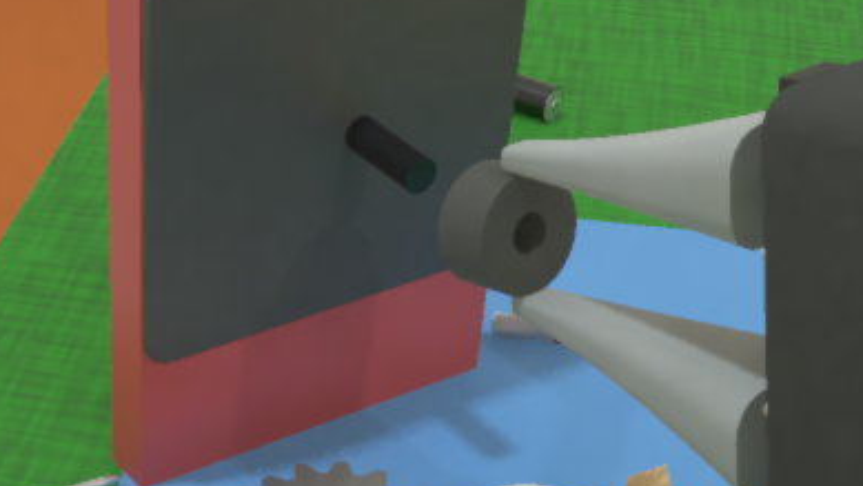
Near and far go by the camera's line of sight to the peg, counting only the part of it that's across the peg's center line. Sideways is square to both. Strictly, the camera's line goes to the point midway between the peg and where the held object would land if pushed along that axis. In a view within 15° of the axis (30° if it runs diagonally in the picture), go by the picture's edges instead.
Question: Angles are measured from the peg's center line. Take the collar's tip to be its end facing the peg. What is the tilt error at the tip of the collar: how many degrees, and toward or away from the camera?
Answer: 7.4° away from the camera
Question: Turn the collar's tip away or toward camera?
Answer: toward
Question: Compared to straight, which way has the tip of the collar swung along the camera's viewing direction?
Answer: Away from the camera
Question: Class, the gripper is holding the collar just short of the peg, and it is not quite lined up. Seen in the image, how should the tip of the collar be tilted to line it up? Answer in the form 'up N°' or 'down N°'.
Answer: up 14.3°
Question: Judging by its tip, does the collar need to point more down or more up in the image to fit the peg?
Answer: up
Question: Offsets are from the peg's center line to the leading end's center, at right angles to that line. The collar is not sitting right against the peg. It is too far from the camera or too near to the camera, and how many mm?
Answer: Too near to the camera, by 2 mm.
